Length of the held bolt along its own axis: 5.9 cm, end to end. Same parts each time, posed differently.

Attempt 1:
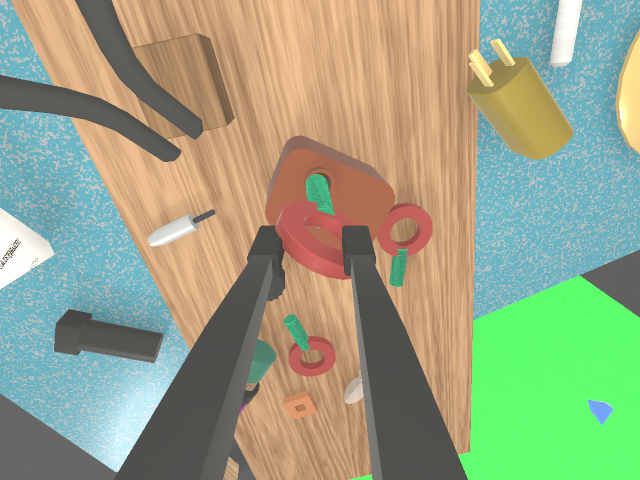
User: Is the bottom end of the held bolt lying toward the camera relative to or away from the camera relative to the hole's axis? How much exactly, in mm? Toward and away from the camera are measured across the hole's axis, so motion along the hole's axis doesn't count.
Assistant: 4.3 mm toward

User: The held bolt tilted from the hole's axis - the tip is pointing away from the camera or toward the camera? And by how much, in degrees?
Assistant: 10.0° toward

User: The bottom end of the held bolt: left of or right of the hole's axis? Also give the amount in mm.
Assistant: 1.6 mm left

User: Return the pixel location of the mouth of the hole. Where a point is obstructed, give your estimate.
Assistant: [320, 183]

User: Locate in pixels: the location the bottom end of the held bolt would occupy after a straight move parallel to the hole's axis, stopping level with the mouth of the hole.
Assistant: [314, 176]

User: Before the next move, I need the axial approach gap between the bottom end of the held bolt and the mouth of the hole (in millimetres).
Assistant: 11.5

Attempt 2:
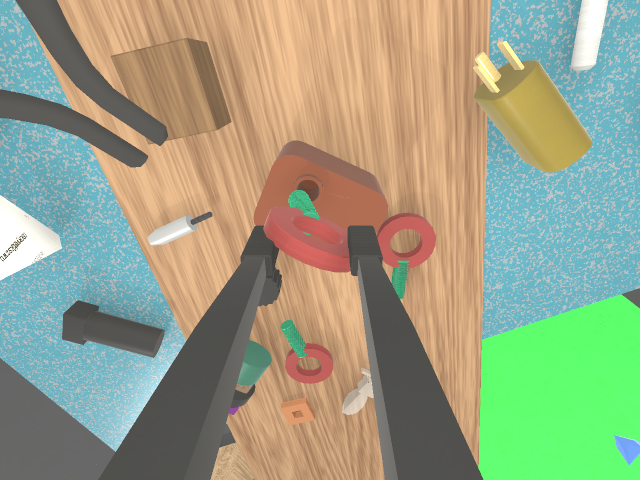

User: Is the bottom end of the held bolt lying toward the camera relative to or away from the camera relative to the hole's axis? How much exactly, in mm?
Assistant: 3.1 mm away

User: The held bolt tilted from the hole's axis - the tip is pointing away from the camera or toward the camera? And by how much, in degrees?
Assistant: 3.0° away

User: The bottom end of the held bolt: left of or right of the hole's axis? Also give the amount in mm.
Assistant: 3.5 mm left

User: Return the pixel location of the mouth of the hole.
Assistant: [307, 191]

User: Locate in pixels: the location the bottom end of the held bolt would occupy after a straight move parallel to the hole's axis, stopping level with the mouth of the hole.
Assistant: [299, 195]

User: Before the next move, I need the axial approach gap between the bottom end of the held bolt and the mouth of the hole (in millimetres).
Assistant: 5.6

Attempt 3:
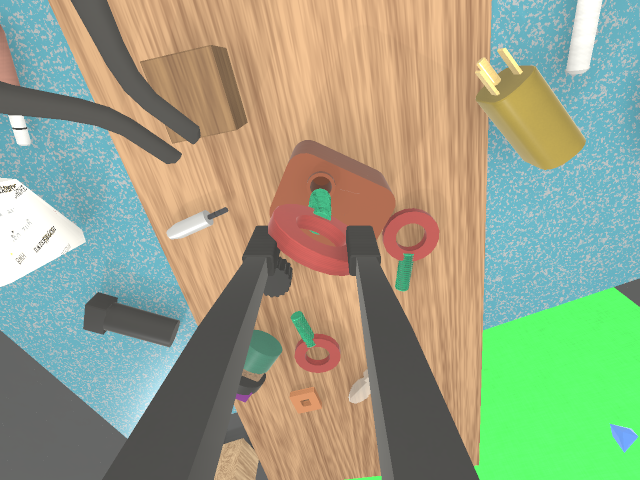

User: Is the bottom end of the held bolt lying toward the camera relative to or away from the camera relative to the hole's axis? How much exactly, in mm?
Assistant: 0.0 mm

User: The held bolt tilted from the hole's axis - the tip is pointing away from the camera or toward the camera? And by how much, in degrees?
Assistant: 0.0°

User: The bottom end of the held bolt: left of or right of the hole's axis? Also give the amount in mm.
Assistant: 0.0 mm

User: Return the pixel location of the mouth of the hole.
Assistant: [320, 187]

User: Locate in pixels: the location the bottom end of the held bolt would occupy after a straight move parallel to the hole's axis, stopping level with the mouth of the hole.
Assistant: [320, 187]

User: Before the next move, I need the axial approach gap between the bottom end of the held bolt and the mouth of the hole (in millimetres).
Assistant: 17.1

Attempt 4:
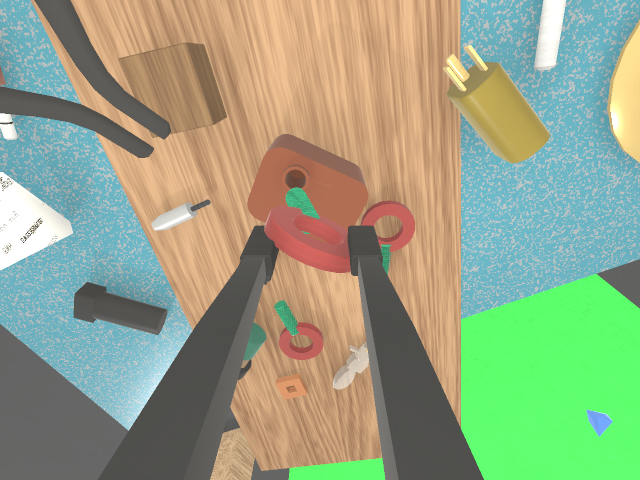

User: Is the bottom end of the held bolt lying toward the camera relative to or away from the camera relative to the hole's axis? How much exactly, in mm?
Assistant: 0.9 mm toward

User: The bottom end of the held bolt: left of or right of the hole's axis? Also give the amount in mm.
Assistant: 2.2 mm right

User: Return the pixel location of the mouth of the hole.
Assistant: [295, 179]

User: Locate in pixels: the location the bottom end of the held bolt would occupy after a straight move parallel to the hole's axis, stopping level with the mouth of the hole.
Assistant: [300, 179]

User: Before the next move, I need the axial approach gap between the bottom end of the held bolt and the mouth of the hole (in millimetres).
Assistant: 26.8

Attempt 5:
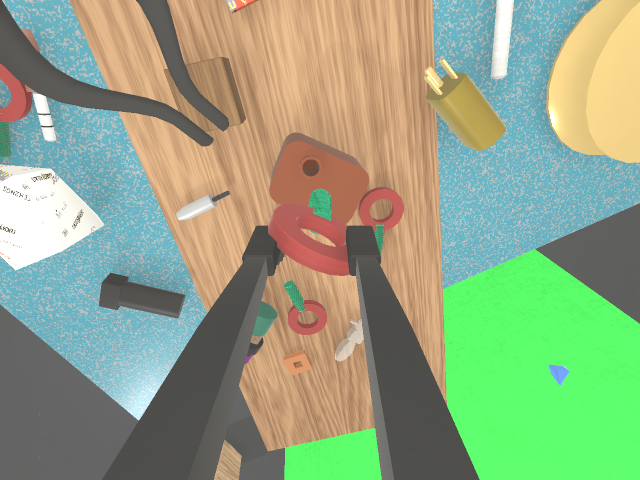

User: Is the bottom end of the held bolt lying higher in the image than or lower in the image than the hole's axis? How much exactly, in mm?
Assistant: 2.7 mm higher

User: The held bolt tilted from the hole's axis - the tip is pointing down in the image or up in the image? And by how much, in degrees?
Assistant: 0.6° up

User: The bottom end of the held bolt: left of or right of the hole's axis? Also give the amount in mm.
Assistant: 0.2 mm right

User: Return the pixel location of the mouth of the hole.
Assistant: [310, 167]

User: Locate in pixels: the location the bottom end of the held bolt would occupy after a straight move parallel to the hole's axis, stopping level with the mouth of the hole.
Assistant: [311, 163]

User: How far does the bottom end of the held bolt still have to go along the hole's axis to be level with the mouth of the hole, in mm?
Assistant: Hard to tell when looking along the axis: roughly 64 to 87 mm. A look from the side would help.

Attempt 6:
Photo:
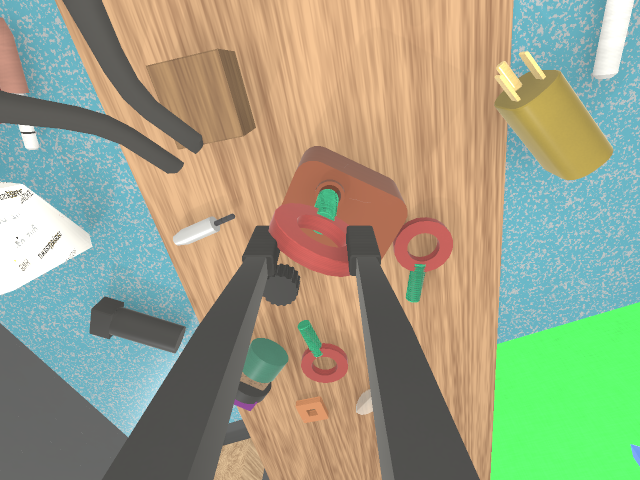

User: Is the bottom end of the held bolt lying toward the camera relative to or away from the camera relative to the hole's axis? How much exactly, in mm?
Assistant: 1.7 mm toward

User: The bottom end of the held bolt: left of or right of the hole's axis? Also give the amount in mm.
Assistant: 0.7 mm left

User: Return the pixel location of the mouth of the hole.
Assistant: [329, 195]

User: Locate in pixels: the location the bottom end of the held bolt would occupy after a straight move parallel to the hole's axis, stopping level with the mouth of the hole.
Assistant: [328, 192]

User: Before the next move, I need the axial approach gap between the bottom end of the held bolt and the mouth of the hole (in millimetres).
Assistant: 8.8
